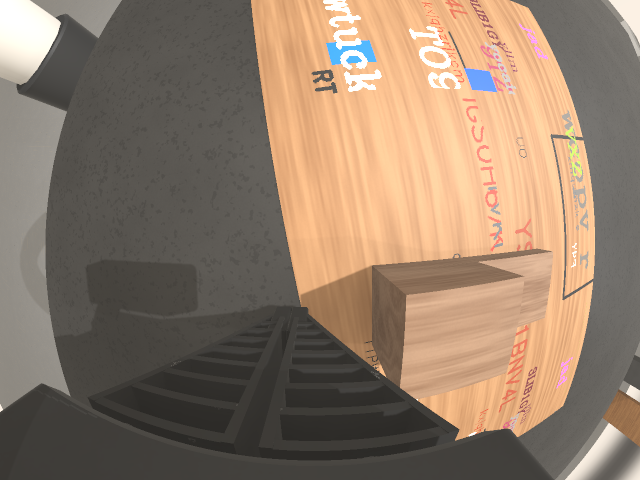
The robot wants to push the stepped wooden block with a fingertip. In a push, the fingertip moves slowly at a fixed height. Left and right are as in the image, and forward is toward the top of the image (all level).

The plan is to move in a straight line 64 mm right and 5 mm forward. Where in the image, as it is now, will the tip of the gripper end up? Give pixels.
[421, 311]

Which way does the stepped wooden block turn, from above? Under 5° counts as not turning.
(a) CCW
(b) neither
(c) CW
b

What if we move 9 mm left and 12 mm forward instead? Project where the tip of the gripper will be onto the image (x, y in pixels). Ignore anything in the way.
[273, 301]
